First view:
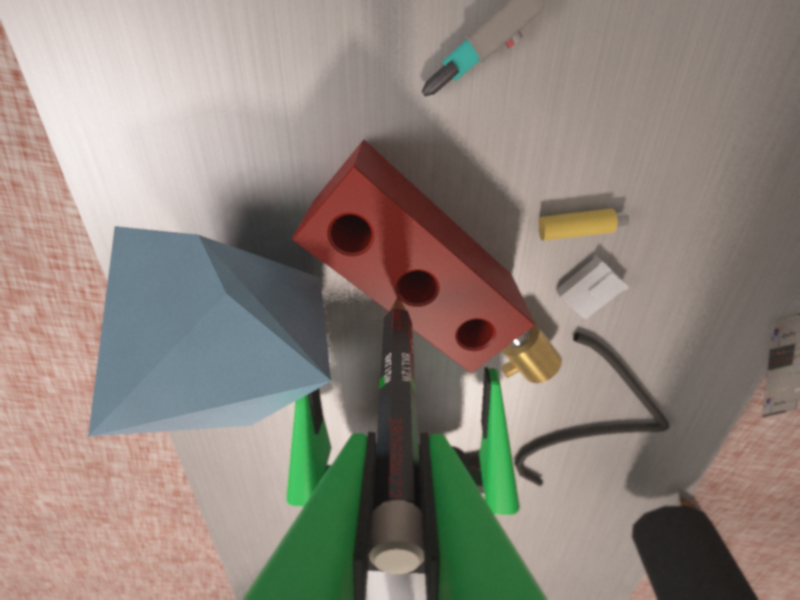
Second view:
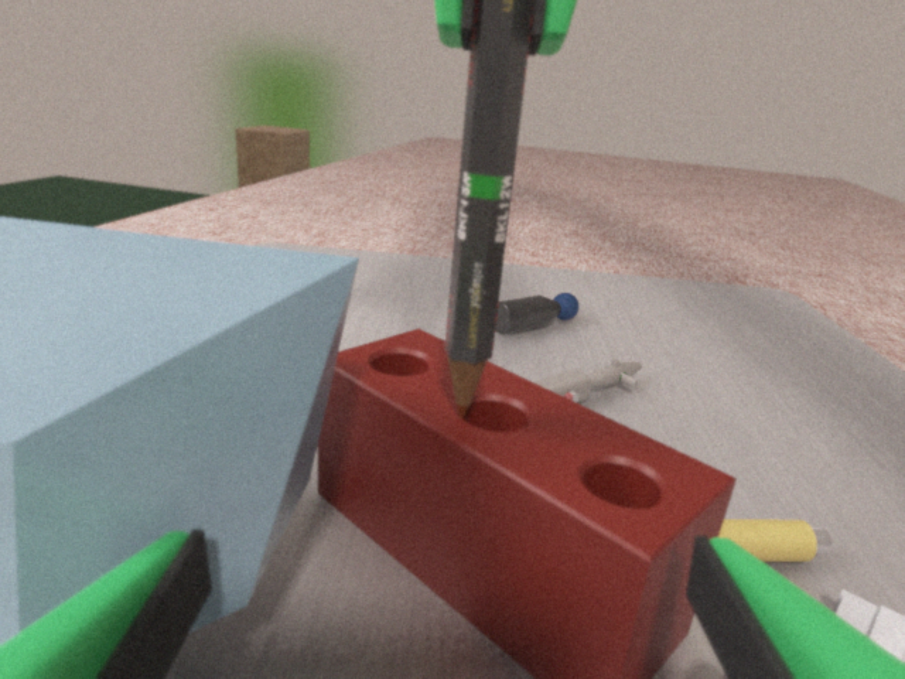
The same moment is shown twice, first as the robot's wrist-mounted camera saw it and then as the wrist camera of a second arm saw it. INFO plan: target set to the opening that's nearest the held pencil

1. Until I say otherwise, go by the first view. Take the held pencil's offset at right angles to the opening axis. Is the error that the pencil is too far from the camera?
Yes

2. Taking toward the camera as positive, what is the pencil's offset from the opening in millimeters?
-3.9 mm

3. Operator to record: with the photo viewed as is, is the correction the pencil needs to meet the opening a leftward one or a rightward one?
Rightward

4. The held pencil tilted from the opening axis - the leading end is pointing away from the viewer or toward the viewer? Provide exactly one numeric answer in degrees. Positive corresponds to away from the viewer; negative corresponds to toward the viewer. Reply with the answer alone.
1

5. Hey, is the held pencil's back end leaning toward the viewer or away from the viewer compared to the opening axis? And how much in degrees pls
Toward, 1°
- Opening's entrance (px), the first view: (417, 288)
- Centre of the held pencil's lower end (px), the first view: (398, 298)
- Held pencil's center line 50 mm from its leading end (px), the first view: (397, 387)
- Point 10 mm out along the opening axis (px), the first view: (418, 302)
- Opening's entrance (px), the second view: (495, 412)
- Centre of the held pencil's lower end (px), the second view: (461, 417)
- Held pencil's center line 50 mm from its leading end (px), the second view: (485, 182)
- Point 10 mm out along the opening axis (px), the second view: (500, 371)
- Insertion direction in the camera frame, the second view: [-0.08, 0.92, 0.39]
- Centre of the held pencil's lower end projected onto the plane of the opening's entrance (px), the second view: (461, 418)
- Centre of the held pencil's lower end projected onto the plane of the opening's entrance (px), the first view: (398, 297)
